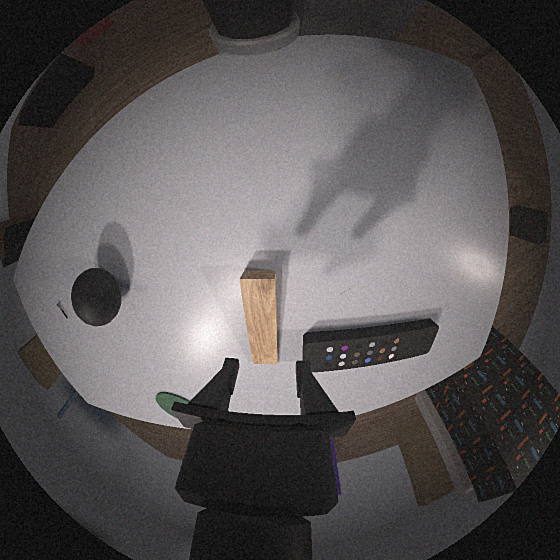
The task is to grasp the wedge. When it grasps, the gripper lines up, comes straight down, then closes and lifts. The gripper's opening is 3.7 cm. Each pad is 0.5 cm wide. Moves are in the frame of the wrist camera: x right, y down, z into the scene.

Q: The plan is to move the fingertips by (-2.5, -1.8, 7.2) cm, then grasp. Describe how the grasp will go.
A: A finger hits the wedge on the way in.

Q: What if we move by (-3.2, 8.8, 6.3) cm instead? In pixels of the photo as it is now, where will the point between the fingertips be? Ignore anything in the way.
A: (243, 408)

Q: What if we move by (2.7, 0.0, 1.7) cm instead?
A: (305, 354)
